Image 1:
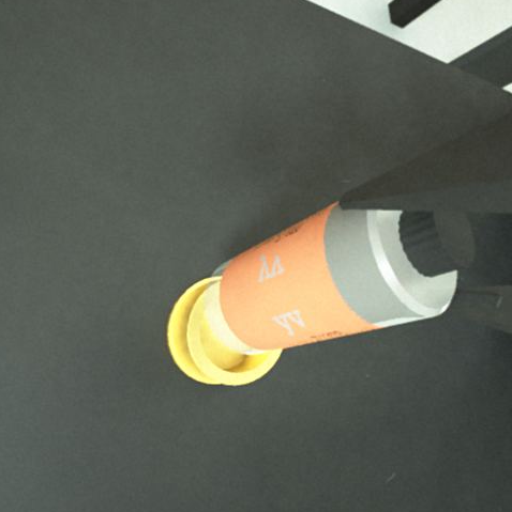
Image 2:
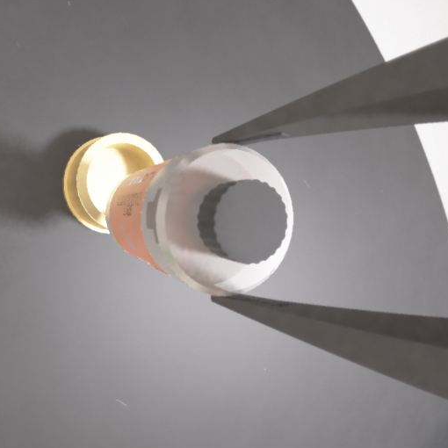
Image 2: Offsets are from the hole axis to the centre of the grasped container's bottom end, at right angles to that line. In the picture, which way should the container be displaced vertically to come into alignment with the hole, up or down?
Up
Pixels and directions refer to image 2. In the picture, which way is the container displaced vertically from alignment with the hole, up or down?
Down
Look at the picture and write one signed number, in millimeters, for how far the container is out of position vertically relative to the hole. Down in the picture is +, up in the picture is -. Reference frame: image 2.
+20 mm
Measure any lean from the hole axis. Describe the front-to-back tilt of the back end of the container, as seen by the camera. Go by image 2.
Leaning toward the camera
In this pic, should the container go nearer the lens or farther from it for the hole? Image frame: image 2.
Farther
